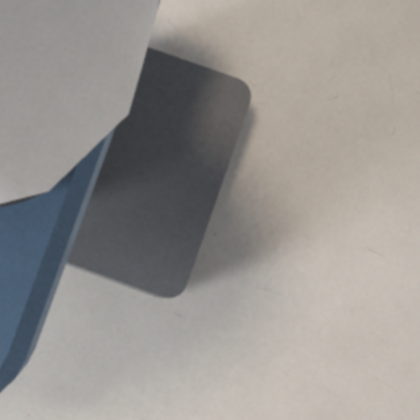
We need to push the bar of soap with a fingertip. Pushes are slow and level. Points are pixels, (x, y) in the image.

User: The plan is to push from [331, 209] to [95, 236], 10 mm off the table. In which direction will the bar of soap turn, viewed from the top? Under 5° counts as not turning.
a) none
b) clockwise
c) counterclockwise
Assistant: b

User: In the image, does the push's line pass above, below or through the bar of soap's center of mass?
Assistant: Below it
